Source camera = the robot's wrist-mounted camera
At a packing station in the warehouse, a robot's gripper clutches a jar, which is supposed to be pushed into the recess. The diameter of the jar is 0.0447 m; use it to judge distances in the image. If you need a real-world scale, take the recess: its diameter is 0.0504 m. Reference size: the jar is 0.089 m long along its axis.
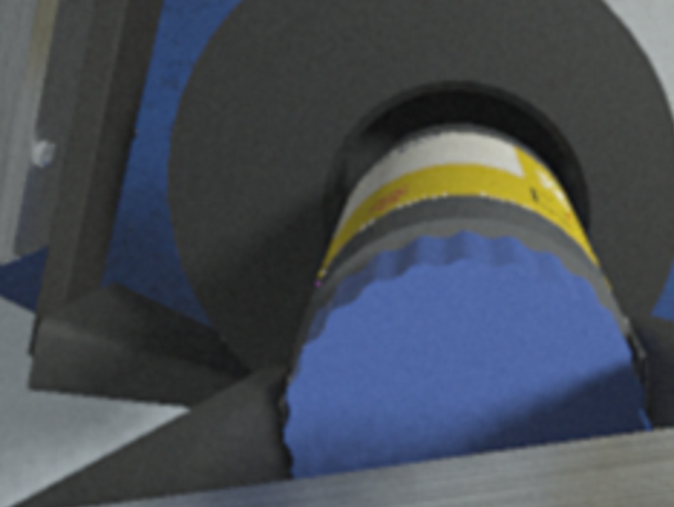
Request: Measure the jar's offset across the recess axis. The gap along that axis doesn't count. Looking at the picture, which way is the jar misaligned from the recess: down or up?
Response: Down
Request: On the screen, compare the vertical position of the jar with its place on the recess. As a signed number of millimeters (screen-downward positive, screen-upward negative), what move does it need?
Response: -2.5 mm
